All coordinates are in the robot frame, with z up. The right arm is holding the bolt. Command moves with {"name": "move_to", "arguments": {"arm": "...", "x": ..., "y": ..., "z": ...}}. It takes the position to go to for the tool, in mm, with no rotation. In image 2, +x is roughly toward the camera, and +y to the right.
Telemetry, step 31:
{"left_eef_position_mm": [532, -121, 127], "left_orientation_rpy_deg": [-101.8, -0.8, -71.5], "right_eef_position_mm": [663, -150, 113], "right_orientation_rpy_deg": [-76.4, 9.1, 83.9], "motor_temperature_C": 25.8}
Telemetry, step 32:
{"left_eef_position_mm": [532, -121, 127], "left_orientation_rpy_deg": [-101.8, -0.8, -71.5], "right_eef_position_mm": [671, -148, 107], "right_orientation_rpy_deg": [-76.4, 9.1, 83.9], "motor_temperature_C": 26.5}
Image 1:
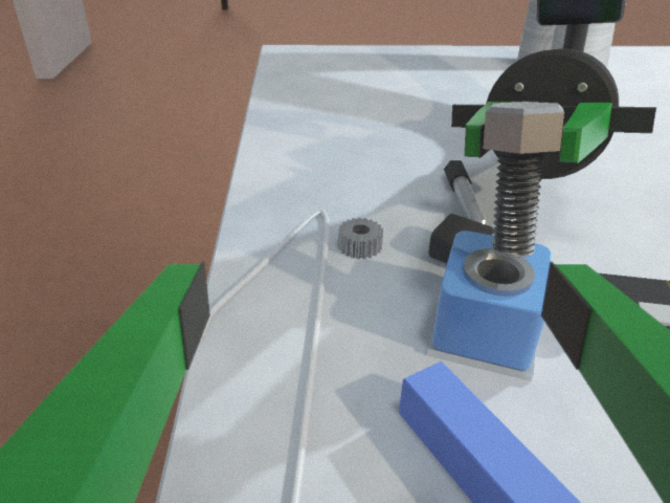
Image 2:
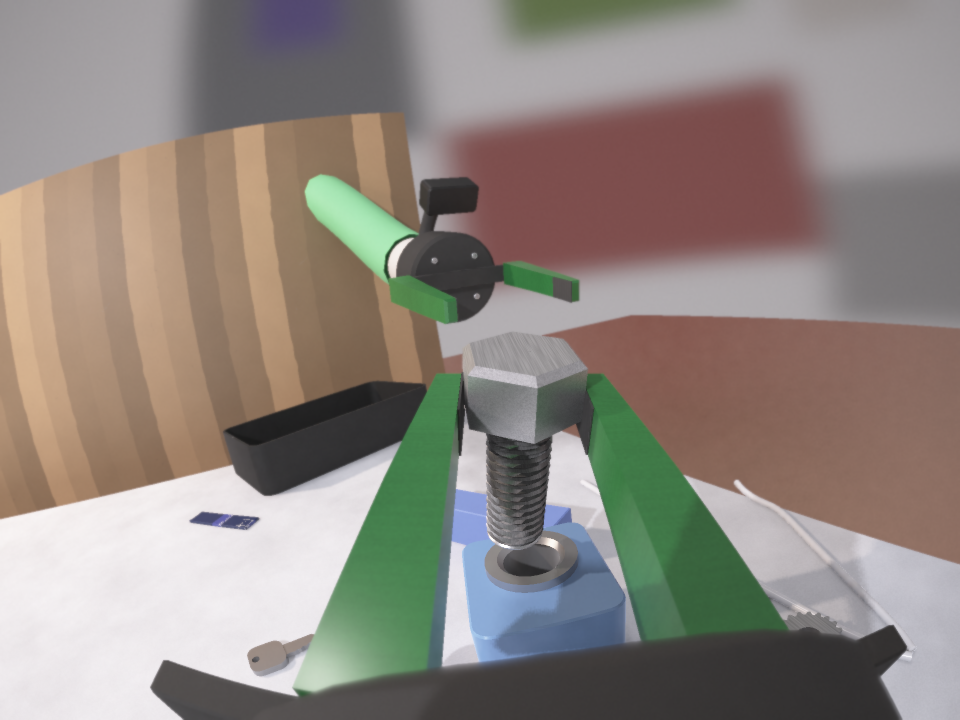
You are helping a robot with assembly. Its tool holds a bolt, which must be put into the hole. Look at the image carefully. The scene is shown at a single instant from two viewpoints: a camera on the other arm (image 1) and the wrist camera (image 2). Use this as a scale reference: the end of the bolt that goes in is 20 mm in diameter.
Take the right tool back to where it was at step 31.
{"name": "move_to", "arguments": {"arm": "right", "x": 663, "y": -150, "z": 113}}
